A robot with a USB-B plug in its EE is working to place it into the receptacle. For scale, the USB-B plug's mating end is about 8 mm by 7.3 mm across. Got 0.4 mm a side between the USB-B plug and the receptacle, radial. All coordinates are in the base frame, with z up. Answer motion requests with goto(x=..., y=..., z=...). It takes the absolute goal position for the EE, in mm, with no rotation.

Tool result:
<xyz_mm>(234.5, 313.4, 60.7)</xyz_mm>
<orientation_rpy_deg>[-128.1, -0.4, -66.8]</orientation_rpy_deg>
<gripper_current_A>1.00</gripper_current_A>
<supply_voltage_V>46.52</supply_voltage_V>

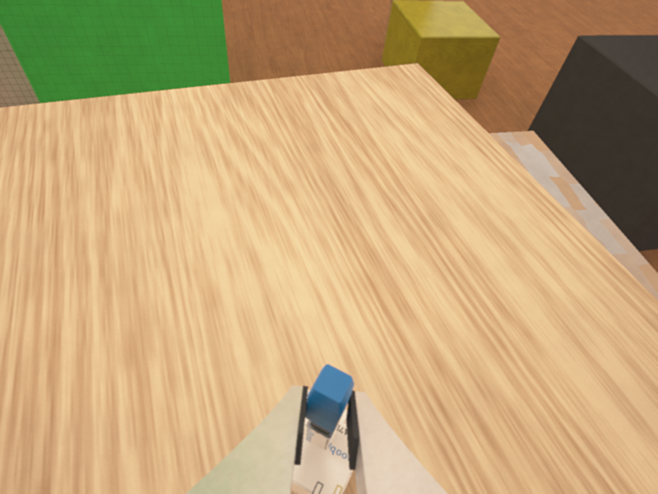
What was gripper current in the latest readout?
1.00 A
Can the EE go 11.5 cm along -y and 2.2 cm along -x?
goto(x=212.5, y=198.4, z=60.7)
